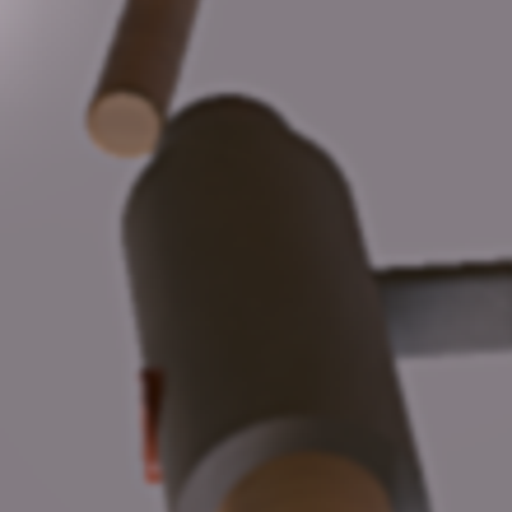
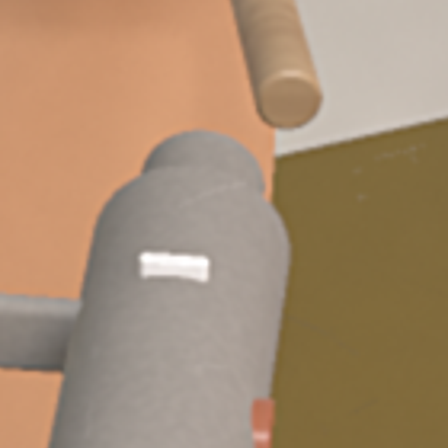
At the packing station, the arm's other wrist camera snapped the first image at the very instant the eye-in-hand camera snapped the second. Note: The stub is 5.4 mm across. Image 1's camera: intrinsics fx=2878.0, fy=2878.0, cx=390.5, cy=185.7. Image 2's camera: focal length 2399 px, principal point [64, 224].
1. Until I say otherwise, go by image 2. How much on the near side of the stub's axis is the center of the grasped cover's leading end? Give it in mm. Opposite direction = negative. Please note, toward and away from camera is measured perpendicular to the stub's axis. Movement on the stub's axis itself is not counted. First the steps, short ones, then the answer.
Image 2: leading end at [202, 182], stub at [289, 102]
Image 1: leading end at [225, 159], stub at [124, 125]
Let g be the gap along the axis, d the offset away from image 2's camera, and s the offset to the right in image 2
s ≈ -8.0 mm
In image 2 it looks 4.2 mm out along the axis: 0.49 g + 0.87 d + 0.04 s = 4.2
In image 1 it looks 0.2 mm out along the axis: 0.44 g - 0.77 d + 0.47 s = 0.2
Solving: g = 9.1 mm, d = 0.1 mm
Answer: -0.1

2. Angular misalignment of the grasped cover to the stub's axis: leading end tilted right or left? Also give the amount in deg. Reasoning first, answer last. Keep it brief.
Leading end at [202, 182]
30 mm back along its center line: [161, 411]
If it were straight, that would be at [246, 411]
The difference has a component of 82.5 px left
At about 15.09 px/mm, that's 82.5 / 15.09 = 5.5 mm
Its tail end leans asin(5.5 / 30) = 11° that way, so its leading end points right
Answer: Right, 11°

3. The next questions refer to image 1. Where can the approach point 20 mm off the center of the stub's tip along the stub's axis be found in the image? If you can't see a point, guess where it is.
[82, 262]

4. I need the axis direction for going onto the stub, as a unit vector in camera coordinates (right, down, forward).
[0.05, -0.44, 0.90]

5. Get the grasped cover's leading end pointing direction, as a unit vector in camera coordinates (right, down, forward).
[-0.14, -0.43, 0.89]

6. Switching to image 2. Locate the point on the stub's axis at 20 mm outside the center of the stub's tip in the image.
[324, 232]

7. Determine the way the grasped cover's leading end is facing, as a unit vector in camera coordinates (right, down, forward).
[0.14, -0.52, 0.84]

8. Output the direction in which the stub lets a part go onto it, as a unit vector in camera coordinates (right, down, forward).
[-0.05, -0.52, 0.85]

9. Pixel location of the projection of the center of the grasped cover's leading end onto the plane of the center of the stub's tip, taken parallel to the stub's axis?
[191, 125]

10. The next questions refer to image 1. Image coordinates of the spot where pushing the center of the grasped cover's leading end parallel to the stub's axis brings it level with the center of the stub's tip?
[238, 101]

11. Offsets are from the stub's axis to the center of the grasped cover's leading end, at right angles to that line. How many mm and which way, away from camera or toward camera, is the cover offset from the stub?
3.9 mm toward the camera.

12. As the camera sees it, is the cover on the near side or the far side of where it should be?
the near side
